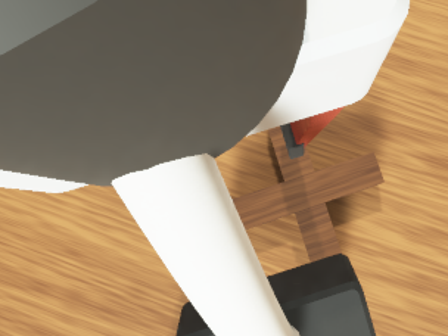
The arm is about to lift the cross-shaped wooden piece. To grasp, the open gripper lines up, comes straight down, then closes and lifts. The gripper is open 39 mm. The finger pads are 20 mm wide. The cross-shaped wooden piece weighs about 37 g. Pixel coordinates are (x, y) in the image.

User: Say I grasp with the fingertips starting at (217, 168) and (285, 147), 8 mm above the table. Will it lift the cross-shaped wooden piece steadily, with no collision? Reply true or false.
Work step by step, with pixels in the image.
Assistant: Way in: a finger hits the cross-shaped wooden piece at (291, 161).
Answer: false
